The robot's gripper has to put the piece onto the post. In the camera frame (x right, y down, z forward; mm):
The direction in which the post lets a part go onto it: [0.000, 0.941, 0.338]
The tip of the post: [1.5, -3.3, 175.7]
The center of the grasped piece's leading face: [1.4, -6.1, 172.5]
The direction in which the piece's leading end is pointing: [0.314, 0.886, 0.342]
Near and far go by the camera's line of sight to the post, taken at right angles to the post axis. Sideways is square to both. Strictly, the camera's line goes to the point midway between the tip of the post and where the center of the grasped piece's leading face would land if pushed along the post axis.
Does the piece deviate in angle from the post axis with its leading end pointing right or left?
right
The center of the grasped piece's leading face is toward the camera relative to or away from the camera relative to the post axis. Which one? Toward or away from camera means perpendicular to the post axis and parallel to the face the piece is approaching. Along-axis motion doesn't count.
toward
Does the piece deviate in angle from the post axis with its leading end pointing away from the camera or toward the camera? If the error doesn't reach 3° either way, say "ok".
ok
